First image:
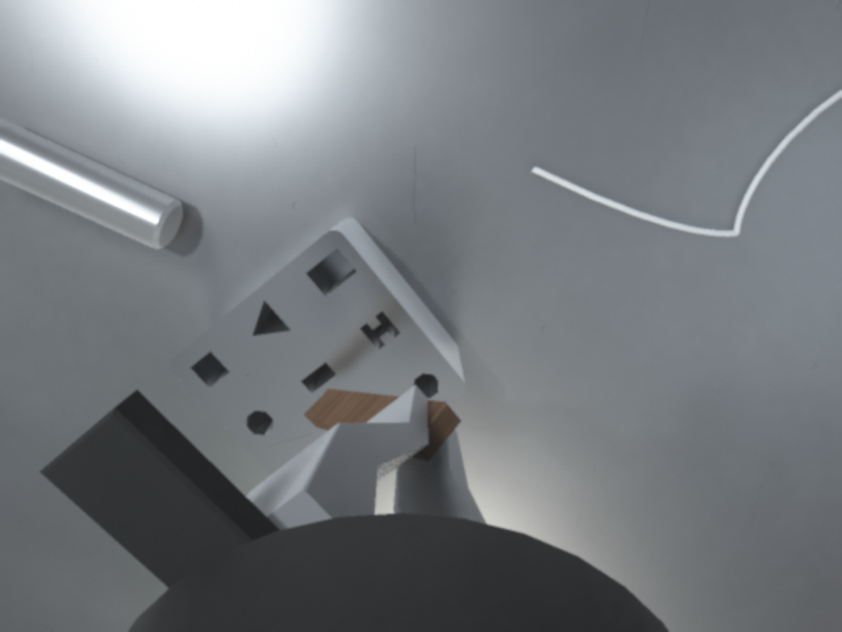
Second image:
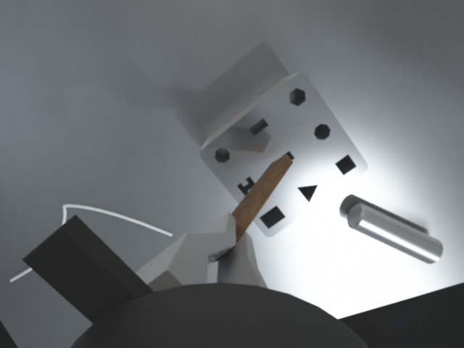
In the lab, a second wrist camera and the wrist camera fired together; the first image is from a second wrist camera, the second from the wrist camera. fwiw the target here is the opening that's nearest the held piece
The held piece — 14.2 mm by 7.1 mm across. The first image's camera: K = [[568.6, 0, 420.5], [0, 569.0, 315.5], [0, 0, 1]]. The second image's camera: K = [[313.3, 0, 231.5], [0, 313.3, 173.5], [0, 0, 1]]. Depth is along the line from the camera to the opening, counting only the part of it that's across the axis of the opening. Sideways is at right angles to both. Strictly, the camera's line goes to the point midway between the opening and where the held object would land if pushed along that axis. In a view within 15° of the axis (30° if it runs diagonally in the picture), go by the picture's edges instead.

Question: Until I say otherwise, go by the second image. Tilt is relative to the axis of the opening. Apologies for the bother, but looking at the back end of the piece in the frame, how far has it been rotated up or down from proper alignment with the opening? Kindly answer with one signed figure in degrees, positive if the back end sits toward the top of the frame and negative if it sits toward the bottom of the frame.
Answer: -17.5°
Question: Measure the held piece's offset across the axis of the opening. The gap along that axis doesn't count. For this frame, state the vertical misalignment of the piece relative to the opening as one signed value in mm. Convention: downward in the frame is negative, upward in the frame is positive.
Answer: +4 mm
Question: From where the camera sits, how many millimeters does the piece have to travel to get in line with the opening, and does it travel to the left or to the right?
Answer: 5 mm, to the right
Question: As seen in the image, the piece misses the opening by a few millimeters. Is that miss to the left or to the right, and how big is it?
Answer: To the left, 5 mm
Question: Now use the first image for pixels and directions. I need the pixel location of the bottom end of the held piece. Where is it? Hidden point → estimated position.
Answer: x=321, y=407
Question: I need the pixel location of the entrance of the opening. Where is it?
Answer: x=318, y=377
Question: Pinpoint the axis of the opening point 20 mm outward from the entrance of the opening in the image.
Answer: x=310, y=395
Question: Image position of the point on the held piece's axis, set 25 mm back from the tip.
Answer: x=343, y=412
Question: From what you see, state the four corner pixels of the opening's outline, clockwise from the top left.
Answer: x=300, y=381, x=325, y=362, x=336, y=374, x=311, y=393
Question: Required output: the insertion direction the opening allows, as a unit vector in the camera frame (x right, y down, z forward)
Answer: [0.00, -0.26, 0.97]
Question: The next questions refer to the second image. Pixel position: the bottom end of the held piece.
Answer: x=282, y=161
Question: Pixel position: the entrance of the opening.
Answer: x=284, y=160
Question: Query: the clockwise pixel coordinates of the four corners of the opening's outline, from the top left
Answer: x=273, y=162, x=289, y=150, x=294, y=158, x=279, y=169
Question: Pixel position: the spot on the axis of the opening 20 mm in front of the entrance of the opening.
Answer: x=288, y=166
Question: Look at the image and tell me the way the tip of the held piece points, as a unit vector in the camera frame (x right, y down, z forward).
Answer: [0.47, -0.51, 0.72]
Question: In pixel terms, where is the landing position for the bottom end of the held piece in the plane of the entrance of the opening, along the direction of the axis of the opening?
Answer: x=278, y=155
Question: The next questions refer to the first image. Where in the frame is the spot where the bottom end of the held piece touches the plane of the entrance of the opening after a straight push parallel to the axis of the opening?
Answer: x=330, y=386
